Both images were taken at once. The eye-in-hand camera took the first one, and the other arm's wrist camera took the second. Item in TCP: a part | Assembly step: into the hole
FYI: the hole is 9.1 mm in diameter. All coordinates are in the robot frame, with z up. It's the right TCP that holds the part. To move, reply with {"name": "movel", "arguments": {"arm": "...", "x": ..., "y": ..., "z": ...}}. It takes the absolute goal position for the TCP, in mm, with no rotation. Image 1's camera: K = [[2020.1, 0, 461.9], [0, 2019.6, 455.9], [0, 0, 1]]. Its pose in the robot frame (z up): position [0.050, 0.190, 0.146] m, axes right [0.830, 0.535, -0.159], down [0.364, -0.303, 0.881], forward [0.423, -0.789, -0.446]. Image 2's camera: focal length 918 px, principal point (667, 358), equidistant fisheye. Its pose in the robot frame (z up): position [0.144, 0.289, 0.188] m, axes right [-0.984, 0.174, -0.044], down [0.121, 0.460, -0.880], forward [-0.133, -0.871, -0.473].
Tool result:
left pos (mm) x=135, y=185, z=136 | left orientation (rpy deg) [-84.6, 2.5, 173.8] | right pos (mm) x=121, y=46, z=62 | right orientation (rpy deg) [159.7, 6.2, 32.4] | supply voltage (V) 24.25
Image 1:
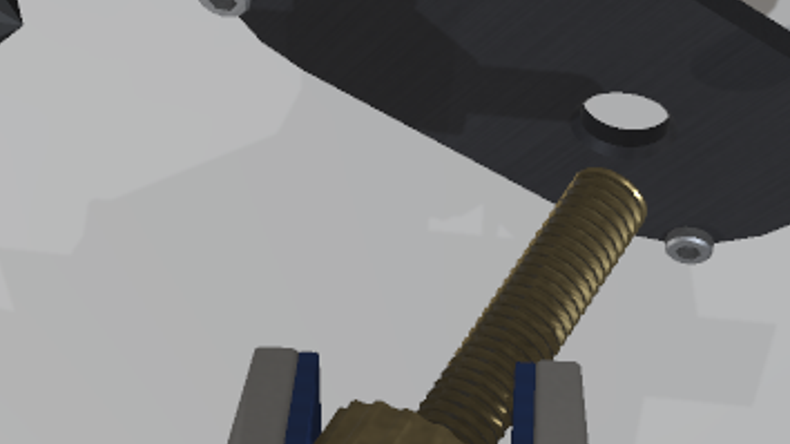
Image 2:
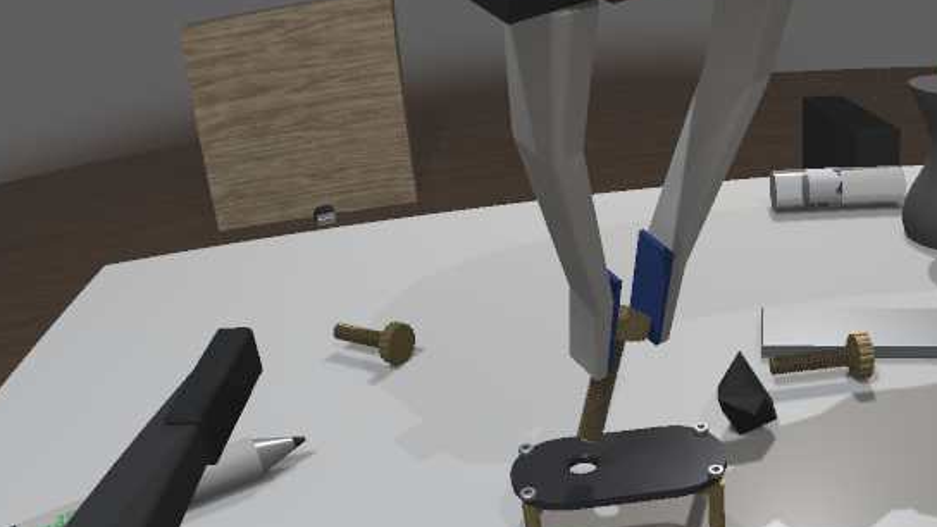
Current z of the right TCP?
62
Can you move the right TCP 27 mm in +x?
{"name": "movel", "arguments": {"arm": "right", "x": 148, "y": 46, "z": 62}}
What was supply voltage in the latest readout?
24.25 V
